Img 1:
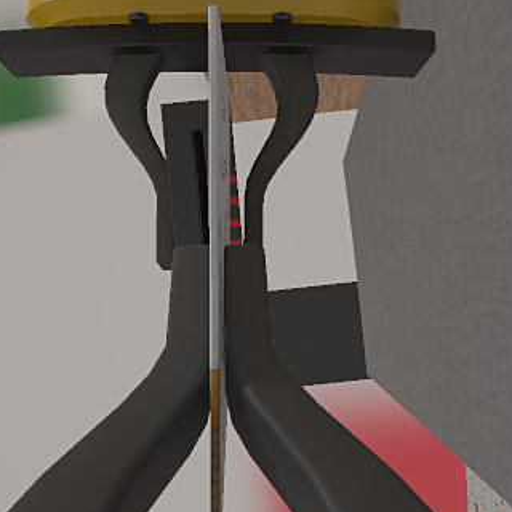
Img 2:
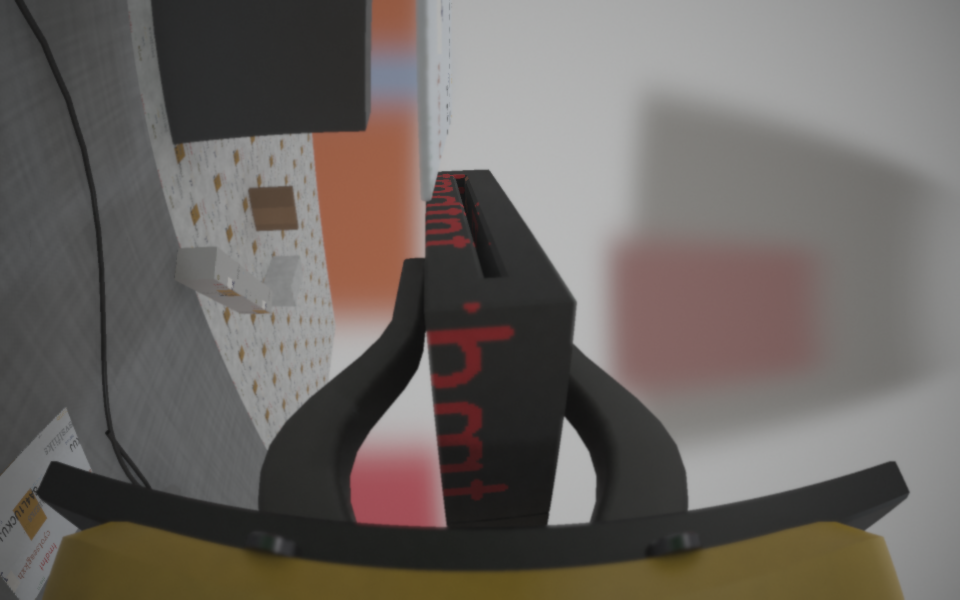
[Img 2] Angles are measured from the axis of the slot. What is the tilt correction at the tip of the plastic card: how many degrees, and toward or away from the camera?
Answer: 3° toward the camera
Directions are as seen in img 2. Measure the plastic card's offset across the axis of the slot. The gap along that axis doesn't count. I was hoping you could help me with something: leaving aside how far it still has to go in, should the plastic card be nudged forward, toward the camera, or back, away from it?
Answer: back
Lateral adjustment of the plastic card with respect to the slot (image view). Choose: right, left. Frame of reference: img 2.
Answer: Right
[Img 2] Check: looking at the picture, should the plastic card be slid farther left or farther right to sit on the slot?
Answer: Farther right
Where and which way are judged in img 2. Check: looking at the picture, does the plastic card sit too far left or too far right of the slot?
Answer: Too far left
